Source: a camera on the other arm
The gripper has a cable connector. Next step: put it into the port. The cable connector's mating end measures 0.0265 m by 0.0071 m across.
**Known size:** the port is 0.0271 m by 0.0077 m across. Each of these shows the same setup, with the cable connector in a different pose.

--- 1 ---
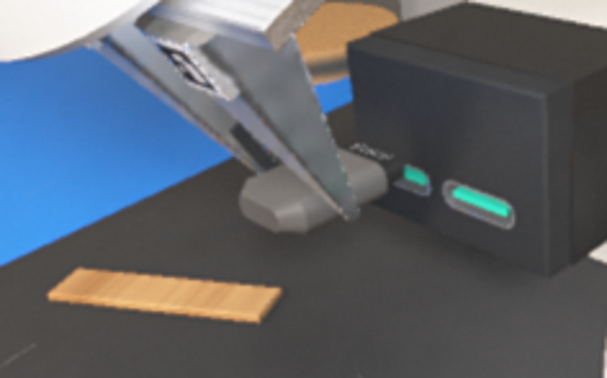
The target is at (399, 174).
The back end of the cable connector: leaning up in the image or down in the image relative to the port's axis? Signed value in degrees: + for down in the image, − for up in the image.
0
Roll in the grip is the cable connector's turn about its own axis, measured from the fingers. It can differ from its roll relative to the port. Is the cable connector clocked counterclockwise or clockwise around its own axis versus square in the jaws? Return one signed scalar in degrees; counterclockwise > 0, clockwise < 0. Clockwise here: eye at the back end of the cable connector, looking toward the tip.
0
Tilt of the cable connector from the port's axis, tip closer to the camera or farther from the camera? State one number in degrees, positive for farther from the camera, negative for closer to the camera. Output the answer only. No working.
0
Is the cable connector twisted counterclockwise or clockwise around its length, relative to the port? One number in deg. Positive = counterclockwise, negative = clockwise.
0
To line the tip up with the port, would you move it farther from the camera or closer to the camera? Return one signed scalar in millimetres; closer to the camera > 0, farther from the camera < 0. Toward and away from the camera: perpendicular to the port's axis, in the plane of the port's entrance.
5.7
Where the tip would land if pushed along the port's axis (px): (380, 158)
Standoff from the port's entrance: 0.9 mm

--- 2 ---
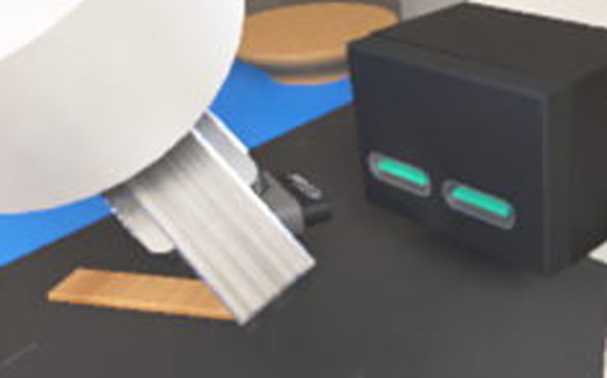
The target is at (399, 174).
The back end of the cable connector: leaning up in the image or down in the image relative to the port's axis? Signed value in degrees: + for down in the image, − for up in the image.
-10
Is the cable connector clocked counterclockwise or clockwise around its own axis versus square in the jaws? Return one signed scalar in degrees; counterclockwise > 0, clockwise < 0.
26
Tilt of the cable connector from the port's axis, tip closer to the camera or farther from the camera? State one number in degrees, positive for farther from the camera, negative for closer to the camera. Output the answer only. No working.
-10
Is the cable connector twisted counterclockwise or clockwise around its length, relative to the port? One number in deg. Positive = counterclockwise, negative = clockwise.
-2
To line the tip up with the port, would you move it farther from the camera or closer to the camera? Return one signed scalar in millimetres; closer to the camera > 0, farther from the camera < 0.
-1.5
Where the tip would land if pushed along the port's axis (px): (394, 157)
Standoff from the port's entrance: 32.5 mm

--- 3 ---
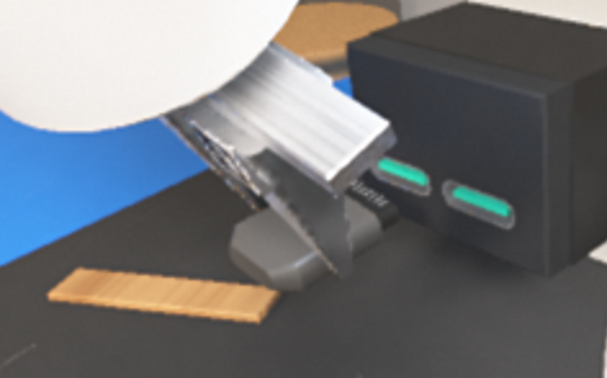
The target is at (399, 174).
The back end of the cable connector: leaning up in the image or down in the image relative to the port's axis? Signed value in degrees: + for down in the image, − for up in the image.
4
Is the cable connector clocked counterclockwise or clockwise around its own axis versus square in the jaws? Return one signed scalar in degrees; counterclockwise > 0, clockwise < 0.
0
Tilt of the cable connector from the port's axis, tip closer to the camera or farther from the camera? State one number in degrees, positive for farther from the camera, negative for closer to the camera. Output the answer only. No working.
-1
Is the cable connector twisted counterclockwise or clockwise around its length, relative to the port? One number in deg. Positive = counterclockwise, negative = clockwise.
-12
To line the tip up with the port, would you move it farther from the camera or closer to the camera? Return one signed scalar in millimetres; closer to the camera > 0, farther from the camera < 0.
2.9
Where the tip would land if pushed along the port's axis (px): (398, 183)
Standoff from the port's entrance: 11.7 mm

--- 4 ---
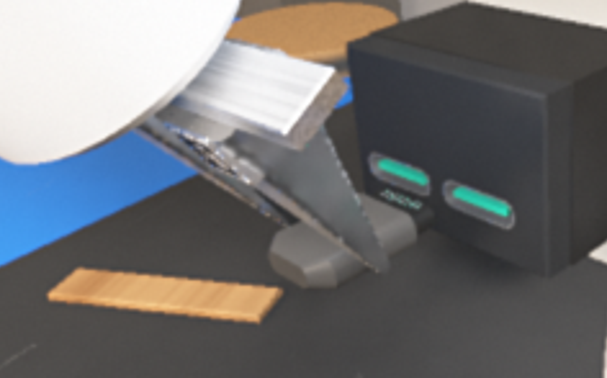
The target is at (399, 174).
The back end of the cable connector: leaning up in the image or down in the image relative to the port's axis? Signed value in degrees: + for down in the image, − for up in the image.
0
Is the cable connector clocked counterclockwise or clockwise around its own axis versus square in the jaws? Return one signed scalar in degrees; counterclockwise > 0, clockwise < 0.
0
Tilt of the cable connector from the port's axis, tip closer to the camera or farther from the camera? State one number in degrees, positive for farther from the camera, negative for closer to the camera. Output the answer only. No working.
-3
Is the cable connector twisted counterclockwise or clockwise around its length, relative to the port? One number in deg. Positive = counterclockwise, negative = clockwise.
1
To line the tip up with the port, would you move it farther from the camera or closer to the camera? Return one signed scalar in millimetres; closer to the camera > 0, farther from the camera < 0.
0.0
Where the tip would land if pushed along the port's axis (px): (414, 203)
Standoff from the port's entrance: 2.7 mm

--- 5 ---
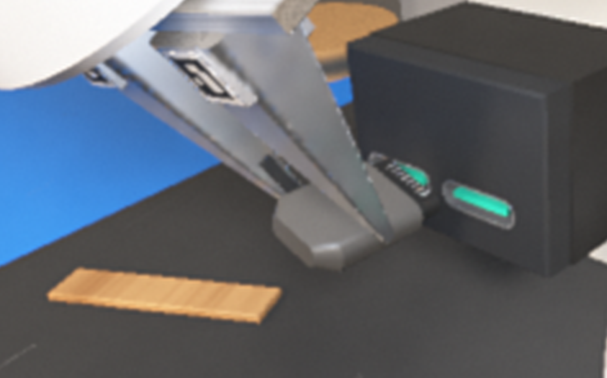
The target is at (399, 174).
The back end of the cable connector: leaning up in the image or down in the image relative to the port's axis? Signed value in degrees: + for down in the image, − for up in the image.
-1
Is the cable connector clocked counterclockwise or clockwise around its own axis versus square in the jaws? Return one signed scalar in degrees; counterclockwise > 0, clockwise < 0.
-27
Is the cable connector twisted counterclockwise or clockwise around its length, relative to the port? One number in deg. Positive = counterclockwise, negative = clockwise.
-19
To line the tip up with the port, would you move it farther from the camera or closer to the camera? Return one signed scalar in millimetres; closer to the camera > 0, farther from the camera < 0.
-4.0
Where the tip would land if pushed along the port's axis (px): (412, 185)
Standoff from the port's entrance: 0.3 mm

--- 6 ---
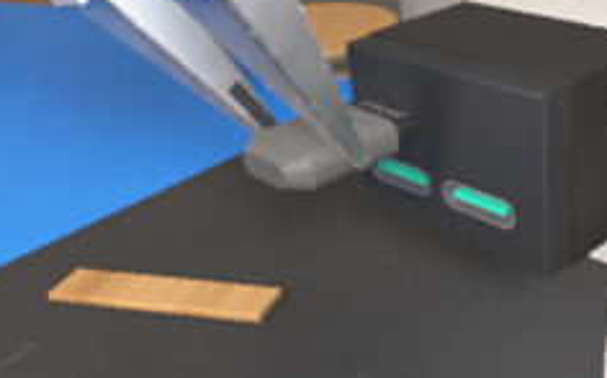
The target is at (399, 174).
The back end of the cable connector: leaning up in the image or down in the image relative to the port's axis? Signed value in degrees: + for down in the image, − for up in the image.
0
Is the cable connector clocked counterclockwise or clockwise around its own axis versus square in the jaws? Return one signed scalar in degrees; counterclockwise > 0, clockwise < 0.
-11
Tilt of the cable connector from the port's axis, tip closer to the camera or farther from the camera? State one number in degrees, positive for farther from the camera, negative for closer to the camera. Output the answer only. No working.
0
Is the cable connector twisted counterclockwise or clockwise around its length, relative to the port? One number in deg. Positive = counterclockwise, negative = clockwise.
-1
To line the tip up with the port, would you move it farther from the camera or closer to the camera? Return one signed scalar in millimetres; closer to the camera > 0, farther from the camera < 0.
-9.6
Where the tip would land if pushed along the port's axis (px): (392, 116)
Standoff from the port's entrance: 1.4 mm

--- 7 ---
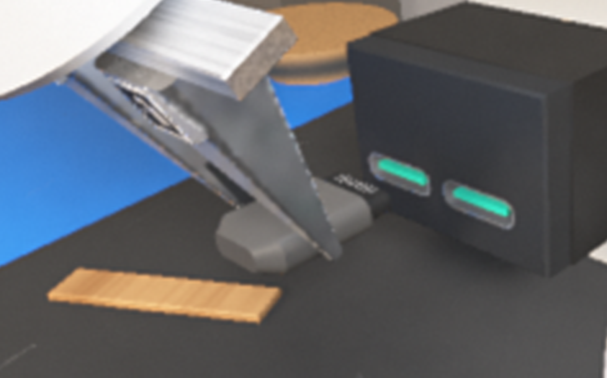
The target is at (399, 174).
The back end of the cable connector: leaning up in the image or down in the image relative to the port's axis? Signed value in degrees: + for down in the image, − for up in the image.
0
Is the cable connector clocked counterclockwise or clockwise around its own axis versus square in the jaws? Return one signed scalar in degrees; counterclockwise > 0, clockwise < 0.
0
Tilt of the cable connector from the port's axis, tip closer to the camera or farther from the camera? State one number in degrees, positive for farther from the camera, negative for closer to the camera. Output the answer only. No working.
0
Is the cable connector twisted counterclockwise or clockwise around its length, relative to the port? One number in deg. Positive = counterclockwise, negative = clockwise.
0
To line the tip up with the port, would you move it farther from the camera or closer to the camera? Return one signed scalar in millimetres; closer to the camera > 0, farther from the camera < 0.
0.0
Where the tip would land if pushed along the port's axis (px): (399, 174)
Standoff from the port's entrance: 15.3 mm

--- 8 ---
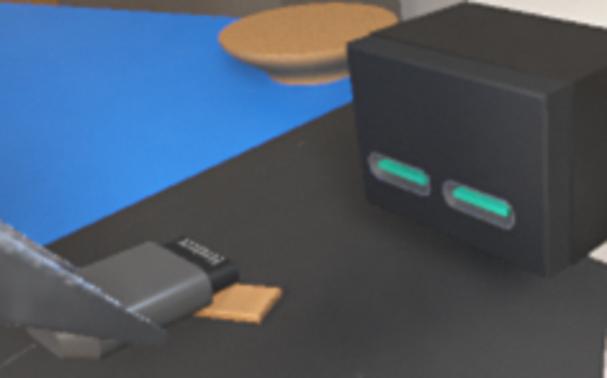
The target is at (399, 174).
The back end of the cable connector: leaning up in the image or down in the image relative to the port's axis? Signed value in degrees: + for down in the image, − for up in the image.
-2
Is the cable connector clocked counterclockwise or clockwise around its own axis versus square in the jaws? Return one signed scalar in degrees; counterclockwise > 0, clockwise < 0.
0
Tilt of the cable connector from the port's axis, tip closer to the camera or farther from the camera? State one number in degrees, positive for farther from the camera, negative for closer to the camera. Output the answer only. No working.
4
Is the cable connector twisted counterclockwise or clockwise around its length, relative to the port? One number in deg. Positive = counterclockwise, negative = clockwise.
-1
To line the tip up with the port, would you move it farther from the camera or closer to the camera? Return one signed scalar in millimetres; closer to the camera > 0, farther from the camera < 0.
2.3
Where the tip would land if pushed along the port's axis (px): (393, 172)
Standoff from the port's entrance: 68.2 mm
